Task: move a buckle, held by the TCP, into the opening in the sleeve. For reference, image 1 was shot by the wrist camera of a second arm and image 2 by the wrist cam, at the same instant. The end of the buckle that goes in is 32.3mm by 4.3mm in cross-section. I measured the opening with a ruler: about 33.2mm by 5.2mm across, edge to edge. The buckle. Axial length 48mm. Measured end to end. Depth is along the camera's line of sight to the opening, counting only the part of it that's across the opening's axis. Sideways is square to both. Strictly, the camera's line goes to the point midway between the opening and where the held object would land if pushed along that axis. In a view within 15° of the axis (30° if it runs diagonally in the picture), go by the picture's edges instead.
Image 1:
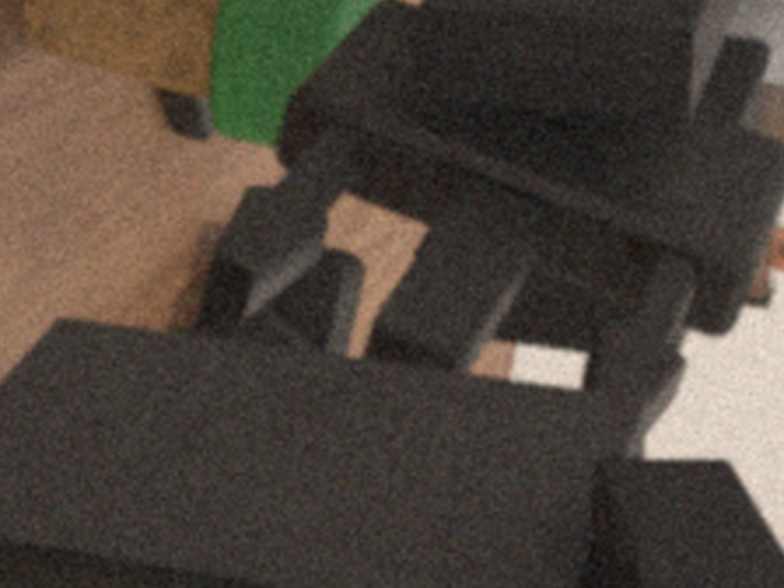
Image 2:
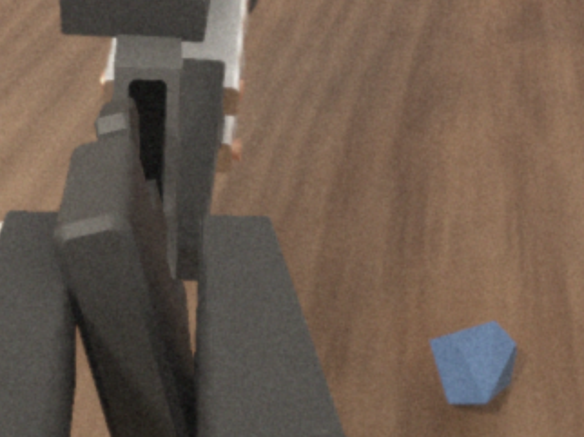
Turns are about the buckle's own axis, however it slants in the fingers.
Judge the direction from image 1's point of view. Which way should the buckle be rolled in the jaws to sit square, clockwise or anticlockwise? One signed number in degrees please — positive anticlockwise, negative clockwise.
16

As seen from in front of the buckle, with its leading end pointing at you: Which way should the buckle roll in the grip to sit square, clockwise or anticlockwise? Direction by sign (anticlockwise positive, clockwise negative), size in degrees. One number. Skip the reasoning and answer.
16

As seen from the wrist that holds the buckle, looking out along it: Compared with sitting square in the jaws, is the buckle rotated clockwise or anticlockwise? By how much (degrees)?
Anticlockwise, 16°

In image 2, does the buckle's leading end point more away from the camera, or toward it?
Away
